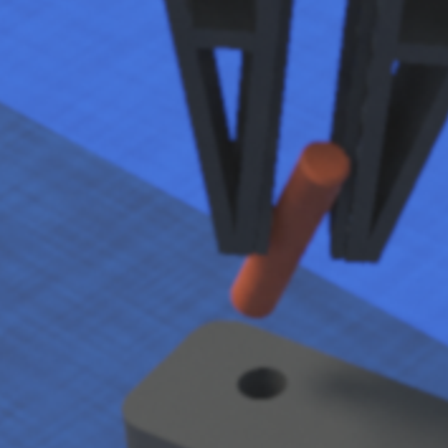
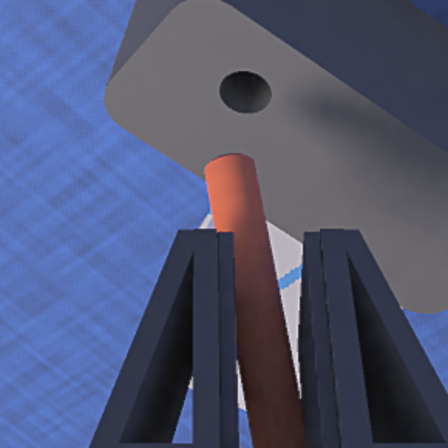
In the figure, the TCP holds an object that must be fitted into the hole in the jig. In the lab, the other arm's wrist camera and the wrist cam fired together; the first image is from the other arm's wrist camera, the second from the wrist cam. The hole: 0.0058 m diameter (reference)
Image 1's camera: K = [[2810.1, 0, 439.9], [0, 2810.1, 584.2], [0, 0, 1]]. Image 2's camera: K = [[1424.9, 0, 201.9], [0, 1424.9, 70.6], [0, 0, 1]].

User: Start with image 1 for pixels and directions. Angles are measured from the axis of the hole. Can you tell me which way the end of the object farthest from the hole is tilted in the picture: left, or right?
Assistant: Right

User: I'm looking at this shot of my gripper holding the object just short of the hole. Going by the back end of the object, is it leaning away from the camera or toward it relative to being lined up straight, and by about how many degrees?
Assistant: Toward the camera, 25°
